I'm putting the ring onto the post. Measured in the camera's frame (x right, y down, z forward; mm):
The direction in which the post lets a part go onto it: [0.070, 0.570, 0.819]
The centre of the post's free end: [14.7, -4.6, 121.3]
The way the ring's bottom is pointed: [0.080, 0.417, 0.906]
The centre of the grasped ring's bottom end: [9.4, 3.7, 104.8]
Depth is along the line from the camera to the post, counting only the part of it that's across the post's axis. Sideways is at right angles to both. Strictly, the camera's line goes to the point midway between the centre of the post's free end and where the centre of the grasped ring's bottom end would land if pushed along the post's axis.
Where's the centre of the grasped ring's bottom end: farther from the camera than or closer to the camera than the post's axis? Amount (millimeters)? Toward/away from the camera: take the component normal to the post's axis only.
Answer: Closer, 16.5 mm

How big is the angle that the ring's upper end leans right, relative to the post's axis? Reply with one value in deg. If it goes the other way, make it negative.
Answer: 0

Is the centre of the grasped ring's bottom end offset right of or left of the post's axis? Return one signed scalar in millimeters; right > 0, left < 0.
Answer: -3.2

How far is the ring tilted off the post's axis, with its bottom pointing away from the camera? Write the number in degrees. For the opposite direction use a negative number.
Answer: 10
